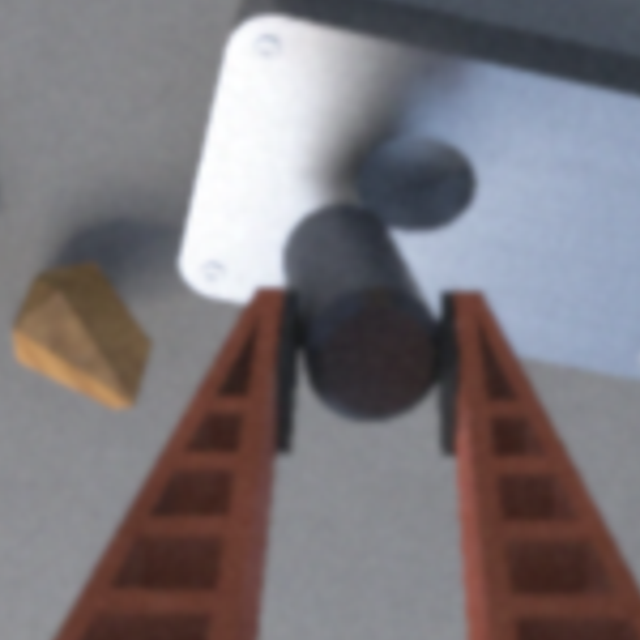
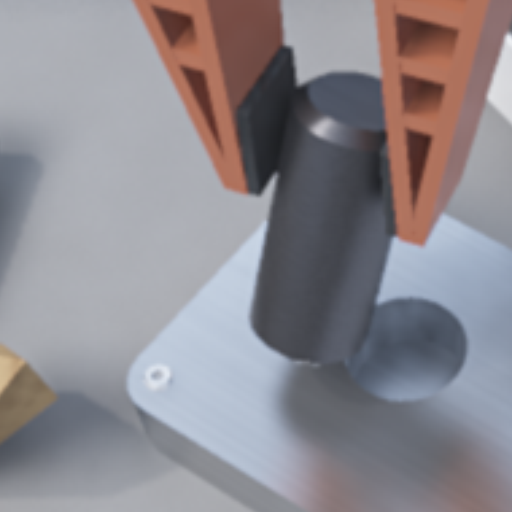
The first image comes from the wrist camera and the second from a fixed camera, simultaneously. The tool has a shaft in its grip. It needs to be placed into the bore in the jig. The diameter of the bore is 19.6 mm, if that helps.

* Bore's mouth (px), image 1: (416, 185)
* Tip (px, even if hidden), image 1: (337, 255)
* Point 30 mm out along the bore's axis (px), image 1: (420, 311)
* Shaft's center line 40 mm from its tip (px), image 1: (374, 353)
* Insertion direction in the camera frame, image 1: [0.01, -0.50, 0.87]
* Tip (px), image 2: (306, 332)
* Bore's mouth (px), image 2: (405, 347)
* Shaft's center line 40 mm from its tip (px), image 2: (356, 116)
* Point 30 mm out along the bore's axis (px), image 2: (389, 233)
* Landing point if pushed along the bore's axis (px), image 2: (313, 363)
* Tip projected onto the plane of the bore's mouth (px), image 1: (339, 221)

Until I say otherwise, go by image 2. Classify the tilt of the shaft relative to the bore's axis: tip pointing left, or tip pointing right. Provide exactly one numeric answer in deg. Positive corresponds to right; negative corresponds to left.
-19

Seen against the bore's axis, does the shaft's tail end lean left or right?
Right

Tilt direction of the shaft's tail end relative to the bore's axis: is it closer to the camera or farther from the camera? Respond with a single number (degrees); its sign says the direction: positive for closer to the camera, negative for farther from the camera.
-14

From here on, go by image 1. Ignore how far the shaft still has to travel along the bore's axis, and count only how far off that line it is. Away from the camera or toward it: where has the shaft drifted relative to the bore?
Away from it

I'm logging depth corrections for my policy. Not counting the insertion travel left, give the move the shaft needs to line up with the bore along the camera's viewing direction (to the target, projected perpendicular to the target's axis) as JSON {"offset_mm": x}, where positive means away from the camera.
{"offset_mm": -8}
